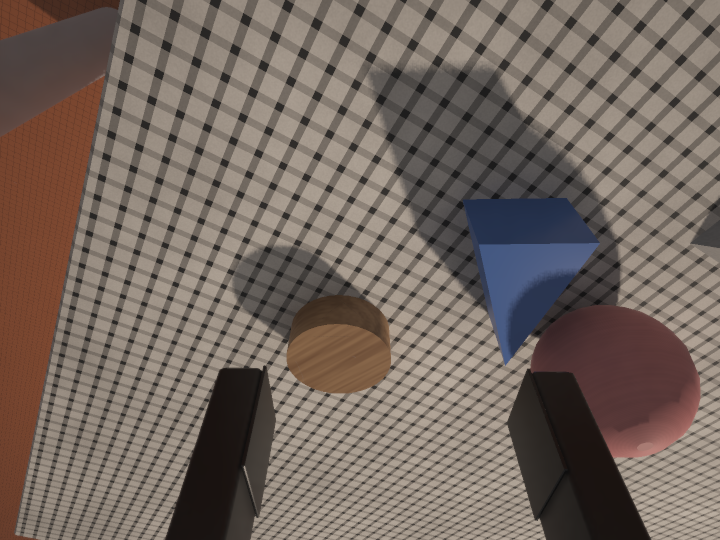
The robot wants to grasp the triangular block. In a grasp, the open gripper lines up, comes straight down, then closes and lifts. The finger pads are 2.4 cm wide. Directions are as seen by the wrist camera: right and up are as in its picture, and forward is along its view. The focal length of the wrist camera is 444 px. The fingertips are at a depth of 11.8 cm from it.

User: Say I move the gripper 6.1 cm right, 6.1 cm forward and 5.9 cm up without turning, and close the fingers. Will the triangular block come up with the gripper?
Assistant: Yes.

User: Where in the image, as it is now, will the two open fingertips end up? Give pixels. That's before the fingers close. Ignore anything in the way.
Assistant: [453, 204] and [613, 207]

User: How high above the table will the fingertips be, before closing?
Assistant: 1.4 cm

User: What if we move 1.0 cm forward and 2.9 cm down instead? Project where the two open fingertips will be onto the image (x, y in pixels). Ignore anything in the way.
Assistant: [278, 486] and [504, 489]

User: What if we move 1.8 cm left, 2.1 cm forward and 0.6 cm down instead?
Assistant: [227, 393] and [435, 396]

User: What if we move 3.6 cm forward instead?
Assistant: [292, 364] and [479, 367]

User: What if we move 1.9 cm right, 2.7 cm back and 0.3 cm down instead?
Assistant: [337, 445] and [653, 449]

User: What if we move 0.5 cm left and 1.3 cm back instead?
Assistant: [241, 409] and [516, 412]

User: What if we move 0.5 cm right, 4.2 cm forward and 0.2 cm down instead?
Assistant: [309, 367] and [489, 369]

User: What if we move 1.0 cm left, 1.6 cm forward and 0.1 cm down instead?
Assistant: [247, 384] and [463, 386]

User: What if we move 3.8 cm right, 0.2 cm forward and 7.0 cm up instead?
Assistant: [412, 130] and [653, 134]
